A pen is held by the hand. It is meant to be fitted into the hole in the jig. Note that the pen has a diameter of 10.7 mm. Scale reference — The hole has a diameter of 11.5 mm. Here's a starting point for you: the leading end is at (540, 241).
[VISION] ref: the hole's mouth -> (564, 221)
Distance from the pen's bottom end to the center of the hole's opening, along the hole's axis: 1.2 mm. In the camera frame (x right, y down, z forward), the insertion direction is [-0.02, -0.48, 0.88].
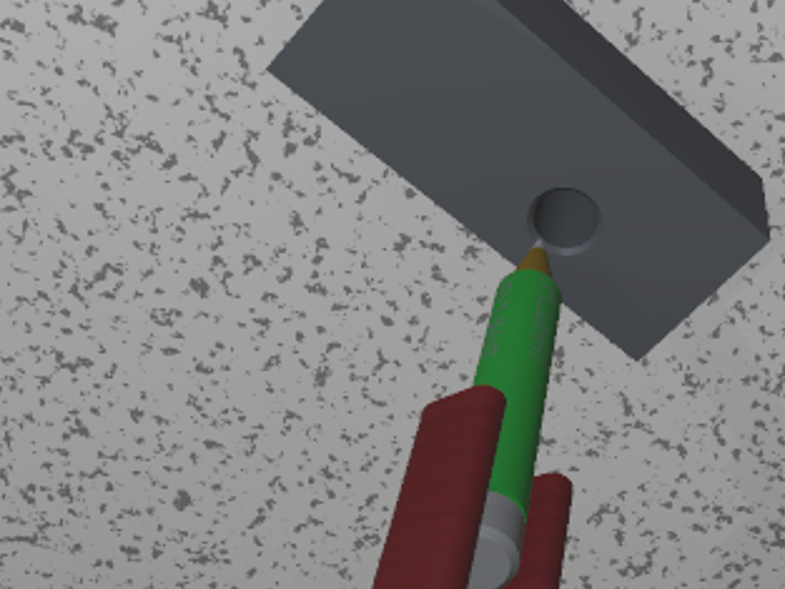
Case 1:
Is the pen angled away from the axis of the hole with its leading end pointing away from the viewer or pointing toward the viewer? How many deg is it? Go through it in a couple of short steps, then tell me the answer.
Leading end at (540, 241)
50 mm back along its center line: (507, 399)
If it were straight, that would be at (507, 399)
The difference has a component of 0.0 px away from the viewer
At about 5.79 px/mm, that's 0.0 / 5.79 = 0.0 mm
Its back end leans asin(0.0 / 50) = 0° that way
=> 0 degrees
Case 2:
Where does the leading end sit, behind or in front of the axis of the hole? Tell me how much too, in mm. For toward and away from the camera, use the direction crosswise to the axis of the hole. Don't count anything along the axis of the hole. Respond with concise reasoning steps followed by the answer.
Leading end at (540, 241), hole at (564, 221)
Gap along the axis ≈ 1.2 mm
Pushed straight in, it lands at (541, 238)
Its miss has a component of 21.0 px away from the viewer
Scale that way ≈ 5.03 px/mm
Offset = 21.0 / 5.03 = 4.2 mm
=> behind, 4.2 mm
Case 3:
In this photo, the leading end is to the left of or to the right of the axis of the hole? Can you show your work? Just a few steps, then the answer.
Leading end at (540, 241), hole at (564, 221)
Gap along the axis ≈ 1.2 mm
Pushed straight in, it lands at (541, 238)
Its miss has a component of 20.3 px to the left
Scale that way ≈ 5.69 px/mm
Offset = 20.3 / 5.69 = 3.6 mm
=> left
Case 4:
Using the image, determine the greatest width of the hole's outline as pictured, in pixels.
65 px
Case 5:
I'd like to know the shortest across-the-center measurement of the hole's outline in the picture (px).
58 px
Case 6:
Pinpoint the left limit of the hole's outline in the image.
(532, 215)
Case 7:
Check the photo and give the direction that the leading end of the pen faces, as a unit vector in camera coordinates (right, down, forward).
[-0.02, -0.48, 0.88]
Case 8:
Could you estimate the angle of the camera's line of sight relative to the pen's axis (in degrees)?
27 degrees
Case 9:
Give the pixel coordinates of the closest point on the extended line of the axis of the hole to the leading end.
(564, 224)
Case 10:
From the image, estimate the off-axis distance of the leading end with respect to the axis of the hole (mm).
5.5 mm
